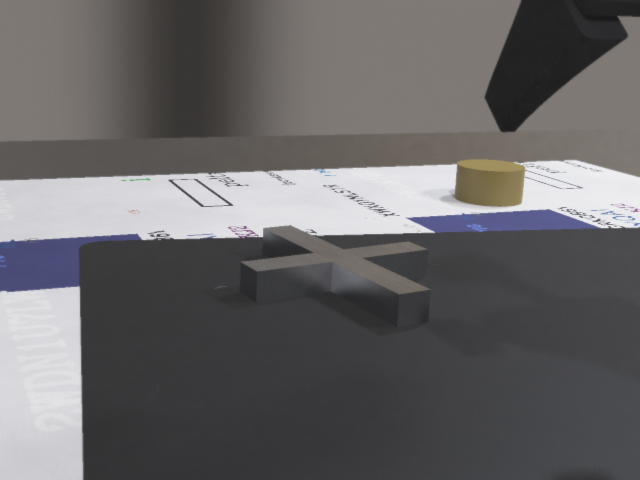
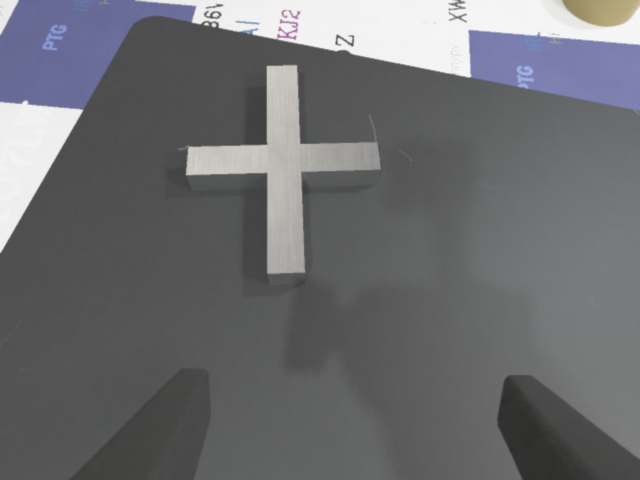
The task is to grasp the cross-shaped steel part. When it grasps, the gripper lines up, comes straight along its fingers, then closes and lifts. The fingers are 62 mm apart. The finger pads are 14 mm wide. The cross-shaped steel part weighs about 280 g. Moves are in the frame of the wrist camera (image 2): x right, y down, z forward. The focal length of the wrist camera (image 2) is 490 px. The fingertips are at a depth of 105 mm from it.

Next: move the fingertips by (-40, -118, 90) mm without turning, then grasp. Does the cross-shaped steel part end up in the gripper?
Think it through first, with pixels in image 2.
Open fingertips: (158, 23) and (315, 28)
Their height above the table: 56 mm
Way in: clear.
Between the pads: nothing. They close 55 mm to the side of it.
Answer: No.

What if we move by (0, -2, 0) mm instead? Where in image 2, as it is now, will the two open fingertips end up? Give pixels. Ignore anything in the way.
(210, 383) and (500, 389)

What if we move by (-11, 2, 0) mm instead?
(156, 404) and (447, 410)

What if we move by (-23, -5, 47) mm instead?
(169, 331) and (370, 335)

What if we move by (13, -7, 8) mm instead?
(276, 351) and (545, 357)

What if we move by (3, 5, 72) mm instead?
(263, 345) and (434, 349)

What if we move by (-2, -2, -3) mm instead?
(196, 387) and (495, 392)
